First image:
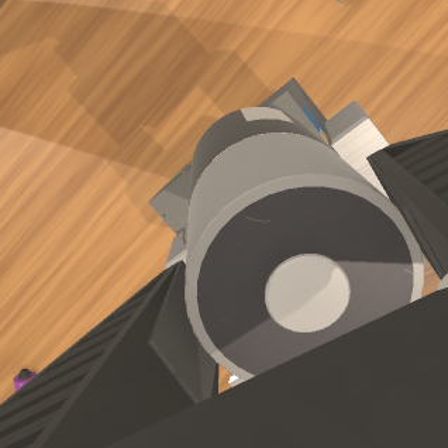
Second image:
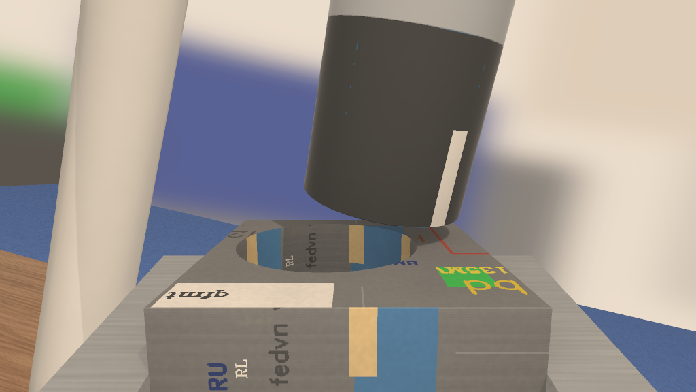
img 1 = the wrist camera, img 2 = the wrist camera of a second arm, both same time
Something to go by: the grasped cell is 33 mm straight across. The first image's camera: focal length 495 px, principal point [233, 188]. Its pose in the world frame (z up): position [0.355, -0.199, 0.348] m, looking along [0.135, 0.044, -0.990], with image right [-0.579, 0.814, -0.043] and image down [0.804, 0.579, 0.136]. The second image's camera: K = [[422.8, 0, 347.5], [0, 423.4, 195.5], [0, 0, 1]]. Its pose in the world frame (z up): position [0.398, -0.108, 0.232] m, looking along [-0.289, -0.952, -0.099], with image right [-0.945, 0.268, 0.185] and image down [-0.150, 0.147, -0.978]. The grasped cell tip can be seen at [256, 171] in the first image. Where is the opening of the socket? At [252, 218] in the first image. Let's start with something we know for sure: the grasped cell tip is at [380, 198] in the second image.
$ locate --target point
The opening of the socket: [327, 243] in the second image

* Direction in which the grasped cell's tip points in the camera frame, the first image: [-0.07, -0.30, 0.95]
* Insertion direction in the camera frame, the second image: [0.00, 0.99, 0.15]
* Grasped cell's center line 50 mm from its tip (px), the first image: [291, 256]
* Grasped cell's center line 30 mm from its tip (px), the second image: [410, 50]

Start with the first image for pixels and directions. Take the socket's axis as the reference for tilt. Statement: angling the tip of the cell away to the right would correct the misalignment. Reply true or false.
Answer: true

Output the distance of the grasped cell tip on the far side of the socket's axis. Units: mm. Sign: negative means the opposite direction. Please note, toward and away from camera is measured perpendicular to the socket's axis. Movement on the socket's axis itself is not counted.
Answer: -15

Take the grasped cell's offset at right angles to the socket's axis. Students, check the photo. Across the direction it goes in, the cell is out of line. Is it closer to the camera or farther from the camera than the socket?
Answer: Closer
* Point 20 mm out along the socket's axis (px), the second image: [326, 137]
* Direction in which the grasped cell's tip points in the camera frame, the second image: [-0.17, 0.94, 0.29]
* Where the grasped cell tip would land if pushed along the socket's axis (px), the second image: [380, 230]
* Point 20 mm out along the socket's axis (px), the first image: [242, 247]
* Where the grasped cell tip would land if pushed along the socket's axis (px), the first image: [259, 165]

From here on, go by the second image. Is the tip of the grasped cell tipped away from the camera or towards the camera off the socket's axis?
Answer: Away

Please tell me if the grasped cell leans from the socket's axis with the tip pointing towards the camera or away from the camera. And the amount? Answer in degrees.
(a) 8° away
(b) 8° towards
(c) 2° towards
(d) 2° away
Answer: a
